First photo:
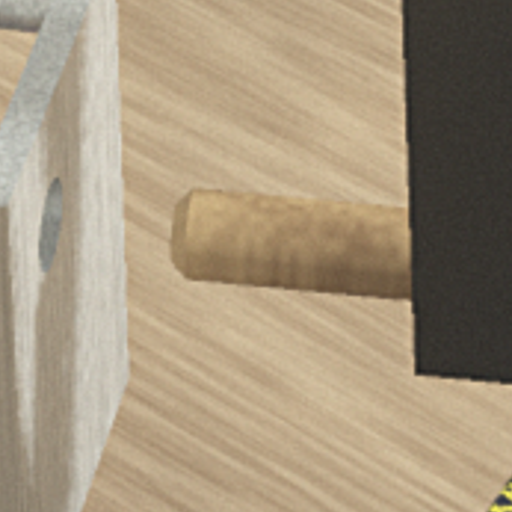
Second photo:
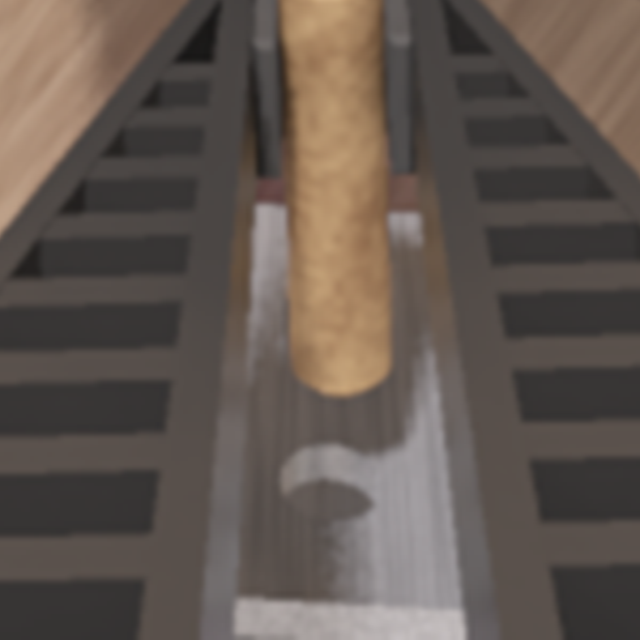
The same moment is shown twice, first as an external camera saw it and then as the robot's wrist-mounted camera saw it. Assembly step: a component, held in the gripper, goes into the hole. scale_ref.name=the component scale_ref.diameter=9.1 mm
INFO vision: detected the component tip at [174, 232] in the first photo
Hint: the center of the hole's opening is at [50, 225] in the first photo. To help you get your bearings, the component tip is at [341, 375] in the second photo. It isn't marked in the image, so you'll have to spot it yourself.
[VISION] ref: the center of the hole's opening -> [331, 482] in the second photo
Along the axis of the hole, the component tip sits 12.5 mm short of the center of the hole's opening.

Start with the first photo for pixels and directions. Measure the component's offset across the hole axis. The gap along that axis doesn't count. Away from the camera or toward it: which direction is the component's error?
Toward the camera.
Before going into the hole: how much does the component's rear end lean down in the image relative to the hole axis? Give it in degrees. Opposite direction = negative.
-2
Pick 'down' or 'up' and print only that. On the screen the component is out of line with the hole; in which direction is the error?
up
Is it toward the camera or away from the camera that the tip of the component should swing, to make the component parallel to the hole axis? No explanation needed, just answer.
Away
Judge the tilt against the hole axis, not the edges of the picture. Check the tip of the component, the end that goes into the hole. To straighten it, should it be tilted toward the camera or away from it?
Away from it
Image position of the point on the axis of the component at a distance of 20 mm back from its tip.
[378, 251]
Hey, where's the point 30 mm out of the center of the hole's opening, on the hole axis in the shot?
[349, 264]
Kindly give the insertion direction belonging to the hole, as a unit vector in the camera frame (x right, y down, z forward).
[-0.96, -0.12, 0.24]
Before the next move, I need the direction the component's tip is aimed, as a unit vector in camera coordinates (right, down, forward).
[-0.99, -0.09, 0.15]
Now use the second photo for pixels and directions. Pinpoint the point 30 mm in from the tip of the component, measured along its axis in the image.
[333, 70]
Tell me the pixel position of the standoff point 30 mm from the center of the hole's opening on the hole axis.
[355, 196]
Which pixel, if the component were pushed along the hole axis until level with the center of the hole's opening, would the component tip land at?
[332, 491]
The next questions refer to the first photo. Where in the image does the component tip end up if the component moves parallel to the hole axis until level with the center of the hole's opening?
[50, 215]
